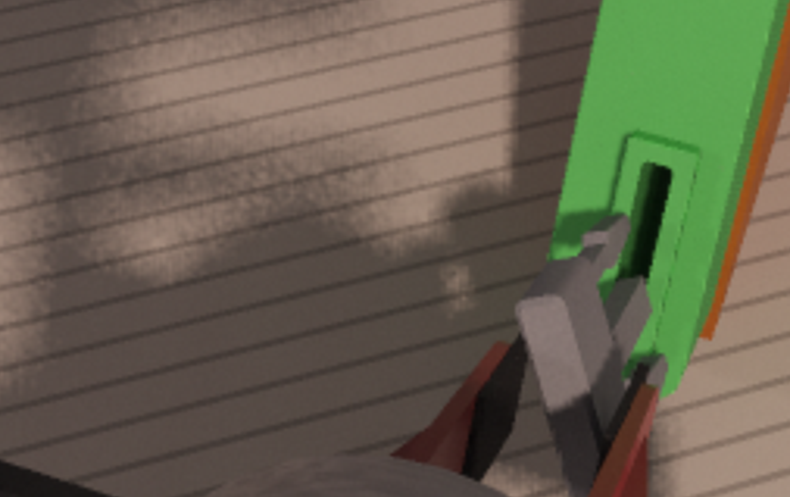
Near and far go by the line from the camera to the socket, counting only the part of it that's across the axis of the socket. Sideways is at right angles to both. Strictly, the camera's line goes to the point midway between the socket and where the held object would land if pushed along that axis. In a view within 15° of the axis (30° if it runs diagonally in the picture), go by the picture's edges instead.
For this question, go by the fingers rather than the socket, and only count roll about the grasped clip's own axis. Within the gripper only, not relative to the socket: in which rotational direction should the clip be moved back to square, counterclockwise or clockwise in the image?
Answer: Clockwise

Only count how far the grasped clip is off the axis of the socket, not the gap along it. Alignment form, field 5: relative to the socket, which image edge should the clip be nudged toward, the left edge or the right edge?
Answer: Left edge

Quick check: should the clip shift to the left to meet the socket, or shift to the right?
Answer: It should shift to the left.

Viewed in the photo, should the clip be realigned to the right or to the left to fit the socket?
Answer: Left

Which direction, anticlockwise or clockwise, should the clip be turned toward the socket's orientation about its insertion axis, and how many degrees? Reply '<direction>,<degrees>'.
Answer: clockwise,27

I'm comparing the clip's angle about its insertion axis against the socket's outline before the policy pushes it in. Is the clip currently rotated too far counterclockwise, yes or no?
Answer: Yes.

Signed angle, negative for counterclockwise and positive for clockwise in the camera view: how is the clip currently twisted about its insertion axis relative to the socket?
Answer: -27°

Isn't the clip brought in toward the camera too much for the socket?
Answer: No
